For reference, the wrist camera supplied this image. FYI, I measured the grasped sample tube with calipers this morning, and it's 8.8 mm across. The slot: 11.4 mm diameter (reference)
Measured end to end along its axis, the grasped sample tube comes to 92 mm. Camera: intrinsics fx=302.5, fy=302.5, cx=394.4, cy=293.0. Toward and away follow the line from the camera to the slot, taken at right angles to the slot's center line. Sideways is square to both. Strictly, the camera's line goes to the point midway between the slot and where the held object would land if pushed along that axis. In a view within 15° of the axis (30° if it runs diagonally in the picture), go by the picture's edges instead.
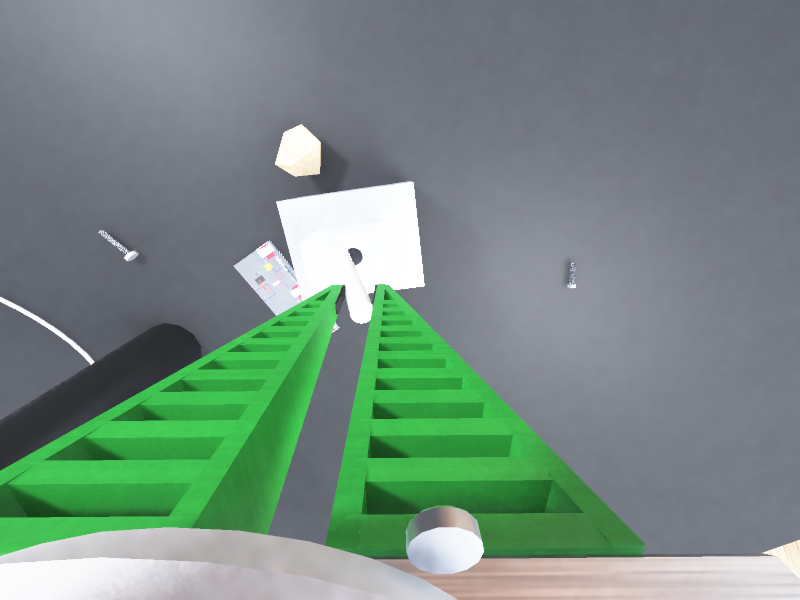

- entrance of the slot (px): (353, 256)
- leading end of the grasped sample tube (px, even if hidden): (341, 253)
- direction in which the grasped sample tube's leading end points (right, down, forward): [-0.24, -0.34, 0.91]
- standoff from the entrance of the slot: 1.9 mm
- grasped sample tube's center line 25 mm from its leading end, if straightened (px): (334, 264)
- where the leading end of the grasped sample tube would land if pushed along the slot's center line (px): (342, 252)
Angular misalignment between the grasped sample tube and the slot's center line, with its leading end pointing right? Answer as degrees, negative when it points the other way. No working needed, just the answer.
-11
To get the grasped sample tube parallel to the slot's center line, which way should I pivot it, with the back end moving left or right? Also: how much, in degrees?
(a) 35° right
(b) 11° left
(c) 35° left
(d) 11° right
b
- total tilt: 14°
